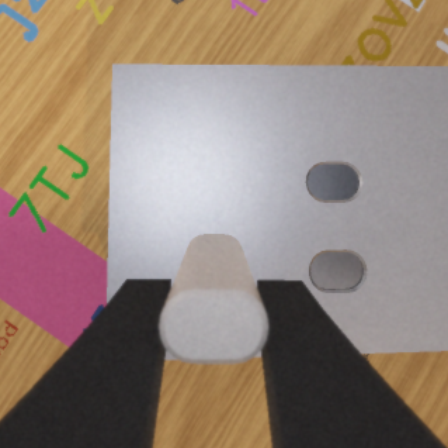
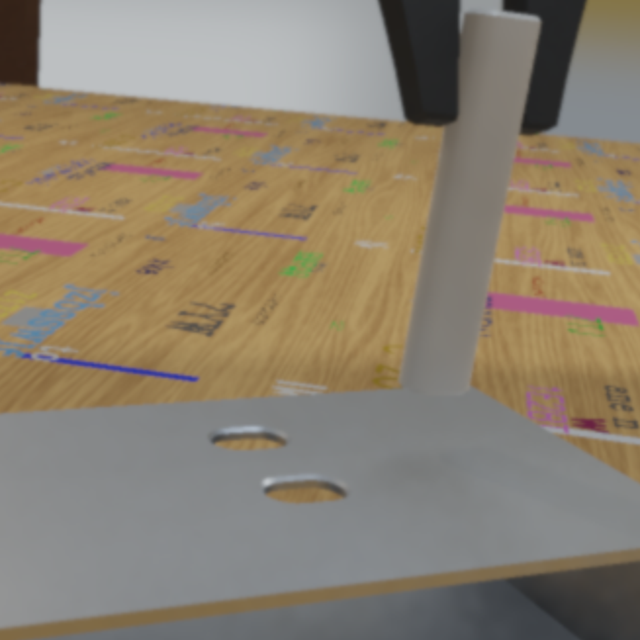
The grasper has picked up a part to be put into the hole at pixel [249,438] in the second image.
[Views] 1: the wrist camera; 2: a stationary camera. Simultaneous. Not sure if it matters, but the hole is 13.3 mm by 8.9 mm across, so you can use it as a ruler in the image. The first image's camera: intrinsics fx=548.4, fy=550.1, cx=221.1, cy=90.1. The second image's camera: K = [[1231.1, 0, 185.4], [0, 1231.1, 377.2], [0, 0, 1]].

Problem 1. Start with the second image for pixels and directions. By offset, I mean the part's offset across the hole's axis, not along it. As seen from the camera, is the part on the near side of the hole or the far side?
far

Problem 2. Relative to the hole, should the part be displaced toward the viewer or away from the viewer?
Toward the viewer

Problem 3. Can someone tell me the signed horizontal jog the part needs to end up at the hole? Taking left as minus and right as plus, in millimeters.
-30 mm

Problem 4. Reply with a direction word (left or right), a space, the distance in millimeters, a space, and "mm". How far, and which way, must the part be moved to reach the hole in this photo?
left 30 mm

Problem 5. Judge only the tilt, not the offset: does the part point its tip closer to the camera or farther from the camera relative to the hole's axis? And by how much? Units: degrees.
Closer, 2 degrees

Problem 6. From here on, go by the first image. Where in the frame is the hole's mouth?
[338, 271]

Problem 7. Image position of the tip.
[214, 252]

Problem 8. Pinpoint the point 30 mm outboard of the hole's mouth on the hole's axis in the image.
[382, 297]

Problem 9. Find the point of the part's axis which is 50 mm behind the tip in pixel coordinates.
[214, 303]

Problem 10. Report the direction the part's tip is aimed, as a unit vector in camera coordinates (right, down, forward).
[-0.01, 0.15, 0.99]

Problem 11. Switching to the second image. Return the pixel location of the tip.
[432, 388]

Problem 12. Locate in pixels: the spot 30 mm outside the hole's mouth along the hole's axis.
[265, 264]

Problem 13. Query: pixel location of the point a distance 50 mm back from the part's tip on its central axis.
[488, 91]

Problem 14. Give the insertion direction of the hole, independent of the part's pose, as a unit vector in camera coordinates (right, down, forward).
[-0.07, 0.95, 0.31]

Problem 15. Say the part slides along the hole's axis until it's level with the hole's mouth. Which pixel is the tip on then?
[425, 438]

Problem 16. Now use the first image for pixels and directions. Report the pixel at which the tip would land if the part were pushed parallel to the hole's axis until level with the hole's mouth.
[212, 247]

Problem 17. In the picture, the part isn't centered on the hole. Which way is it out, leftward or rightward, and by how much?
Leftward, 31 mm

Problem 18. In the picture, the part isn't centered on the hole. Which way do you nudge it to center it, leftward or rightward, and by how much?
Rightward, 31 mm

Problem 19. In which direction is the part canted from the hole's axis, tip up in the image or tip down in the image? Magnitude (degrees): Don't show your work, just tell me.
0 degrees
